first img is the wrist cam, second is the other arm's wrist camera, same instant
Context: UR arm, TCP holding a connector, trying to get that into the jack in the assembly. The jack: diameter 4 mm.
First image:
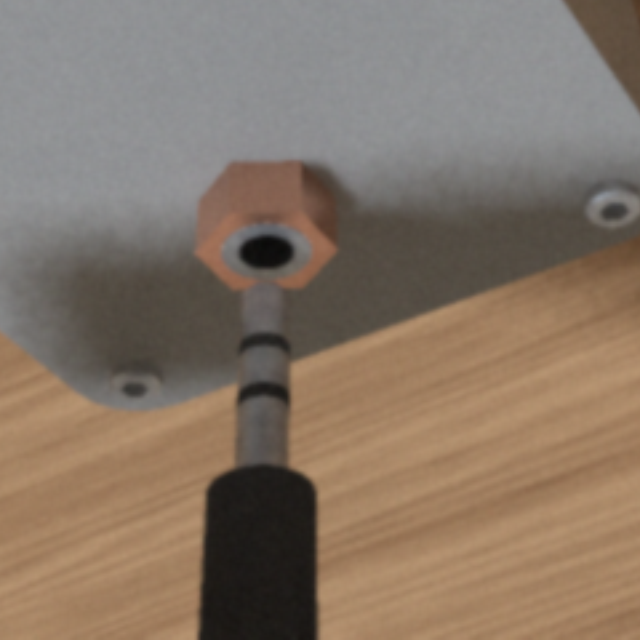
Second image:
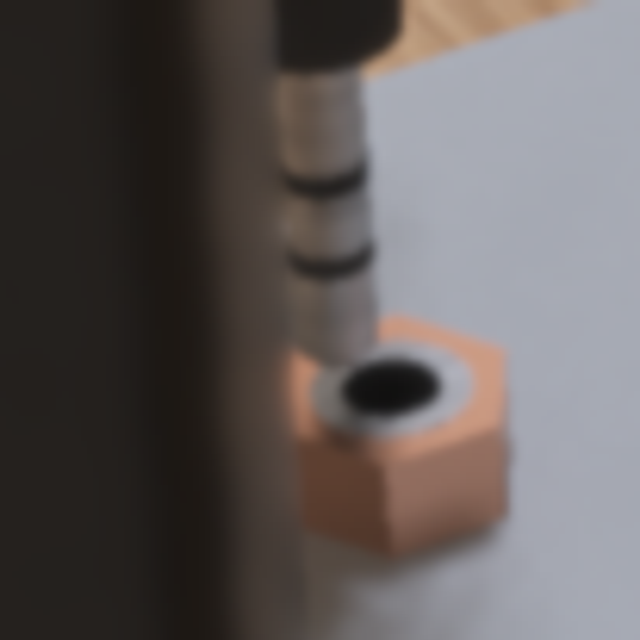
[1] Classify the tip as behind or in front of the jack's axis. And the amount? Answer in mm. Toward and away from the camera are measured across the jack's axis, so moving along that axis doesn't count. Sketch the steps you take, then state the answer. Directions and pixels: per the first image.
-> The first image: tip at (265, 291), jack at (266, 251)
The second image: tip at (336, 350), jack at (391, 388)
Let g be the gap along the axis, d the offset away from the first image's camera, and s the offset to the right in the first image
s ≈ 0.0 mm
In the first image it looks 2.6 mm out along the axis: 0.82 g + 0.57 d = 2.6
In the second image it looks -2.0 mm across the axis (right is positive): -0.99 d - 0.12 s = -2.0
Solving: g = 1.8 mm, d = 2.0 mm
So: 2.0 mm behind

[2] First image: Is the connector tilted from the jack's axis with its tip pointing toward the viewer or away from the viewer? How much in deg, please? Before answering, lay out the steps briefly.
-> If it were straight, the connector would be seen about 56° from end-on
It's seen about 56° from end-on
Its rear end leans 56 - 56 = 0°
So: 0°

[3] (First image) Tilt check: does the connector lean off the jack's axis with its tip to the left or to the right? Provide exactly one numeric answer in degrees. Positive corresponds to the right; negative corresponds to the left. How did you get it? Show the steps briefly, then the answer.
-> Tip at (265, 291)
20 mm back along its center line: (258, 599)
If it were straight, that would be at (262, 601)
The difference has a component of 3.2 px to the left
At about 17.11 px/mm, that's 3.2 / 17.11 = 0.2 mm
Its rear end leans asin(0.2 / 20) = 1° that way, so its tip points to the right
So: 1
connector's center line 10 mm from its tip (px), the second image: (319, 120)
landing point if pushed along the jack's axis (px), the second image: (339, 388)
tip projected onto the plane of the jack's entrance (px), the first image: (266, 269)

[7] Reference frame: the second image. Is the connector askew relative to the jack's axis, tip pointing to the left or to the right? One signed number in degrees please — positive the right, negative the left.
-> -1
